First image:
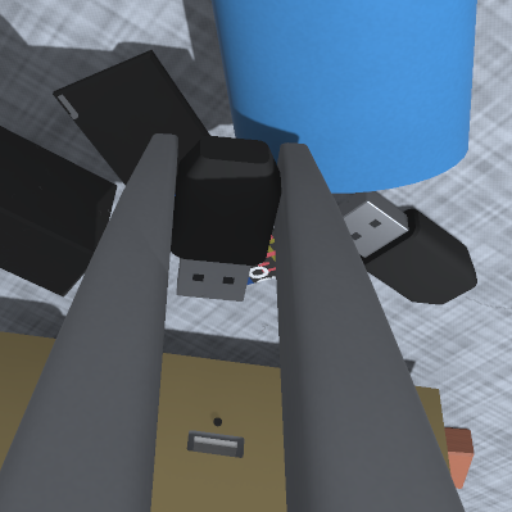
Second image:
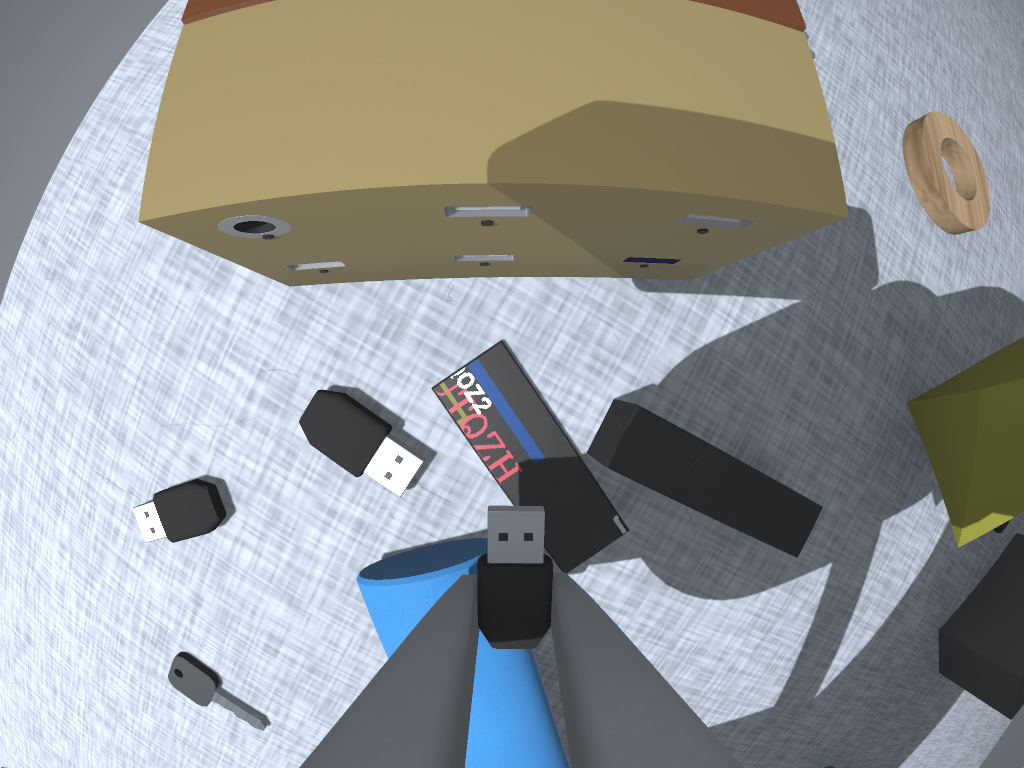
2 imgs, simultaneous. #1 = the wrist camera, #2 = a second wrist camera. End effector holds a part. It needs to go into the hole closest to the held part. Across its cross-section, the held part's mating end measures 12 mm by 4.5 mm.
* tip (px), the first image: [210, 289]
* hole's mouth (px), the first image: [215, 443]
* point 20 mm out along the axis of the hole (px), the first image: [223, 394]
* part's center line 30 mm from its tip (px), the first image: [231, 167]
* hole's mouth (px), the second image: [485, 258]
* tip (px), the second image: [516, 508]
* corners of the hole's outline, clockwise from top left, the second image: [454, 255], [516, 255], [514, 260], [455, 261]
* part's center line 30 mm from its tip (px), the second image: [514, 629]
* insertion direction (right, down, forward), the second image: [-0.02, -1.00, -0.04]
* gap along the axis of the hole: 52.6 mm
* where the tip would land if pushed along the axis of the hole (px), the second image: [510, 257]
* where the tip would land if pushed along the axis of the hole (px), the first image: [192, 439]
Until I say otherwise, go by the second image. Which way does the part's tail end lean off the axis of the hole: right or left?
left
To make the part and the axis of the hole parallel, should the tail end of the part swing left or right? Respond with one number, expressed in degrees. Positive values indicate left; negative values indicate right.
-2
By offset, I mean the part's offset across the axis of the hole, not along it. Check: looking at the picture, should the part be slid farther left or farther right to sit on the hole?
Farther left
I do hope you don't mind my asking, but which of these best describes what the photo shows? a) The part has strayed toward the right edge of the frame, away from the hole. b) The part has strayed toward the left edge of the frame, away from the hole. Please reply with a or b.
a
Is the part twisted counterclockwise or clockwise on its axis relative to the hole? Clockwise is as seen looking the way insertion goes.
counterclockwise
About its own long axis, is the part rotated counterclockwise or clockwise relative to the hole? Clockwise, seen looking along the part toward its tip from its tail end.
counterclockwise
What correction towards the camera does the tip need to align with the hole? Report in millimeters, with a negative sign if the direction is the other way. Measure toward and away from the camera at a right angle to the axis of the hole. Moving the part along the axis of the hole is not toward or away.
0.4
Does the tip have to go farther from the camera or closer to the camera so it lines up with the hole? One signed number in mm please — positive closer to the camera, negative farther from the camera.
0.4
